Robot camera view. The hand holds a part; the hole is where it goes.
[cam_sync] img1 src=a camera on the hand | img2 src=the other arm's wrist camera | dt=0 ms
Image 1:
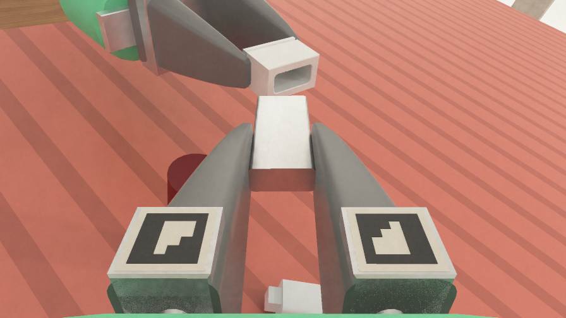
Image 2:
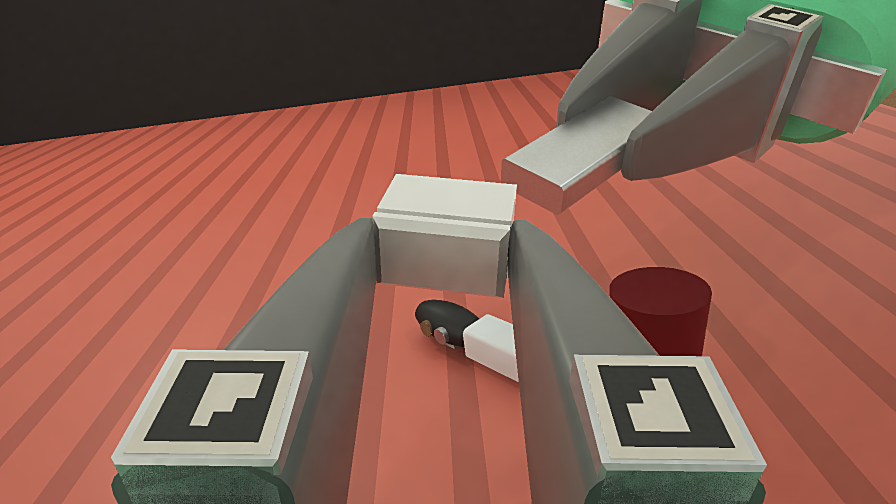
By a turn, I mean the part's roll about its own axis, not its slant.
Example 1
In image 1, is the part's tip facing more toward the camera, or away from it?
Away
